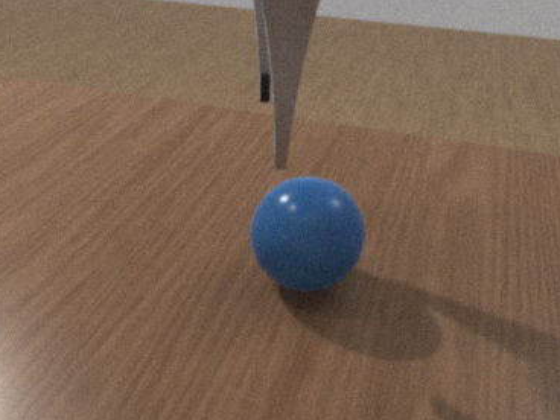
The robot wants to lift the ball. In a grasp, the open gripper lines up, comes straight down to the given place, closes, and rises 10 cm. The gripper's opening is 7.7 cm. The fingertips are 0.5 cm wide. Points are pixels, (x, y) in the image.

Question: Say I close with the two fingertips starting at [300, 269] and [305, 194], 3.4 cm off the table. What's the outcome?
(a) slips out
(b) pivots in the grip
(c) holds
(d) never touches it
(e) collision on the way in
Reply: c
